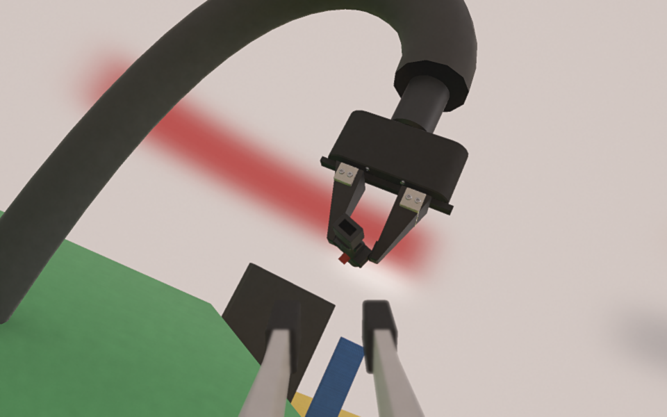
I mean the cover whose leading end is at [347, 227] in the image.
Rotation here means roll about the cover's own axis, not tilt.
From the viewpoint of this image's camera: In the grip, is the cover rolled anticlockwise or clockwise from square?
Clockwise
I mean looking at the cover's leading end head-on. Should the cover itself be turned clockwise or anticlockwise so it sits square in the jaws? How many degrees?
Anticlockwise, 19 deg
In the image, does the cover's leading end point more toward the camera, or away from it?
Toward
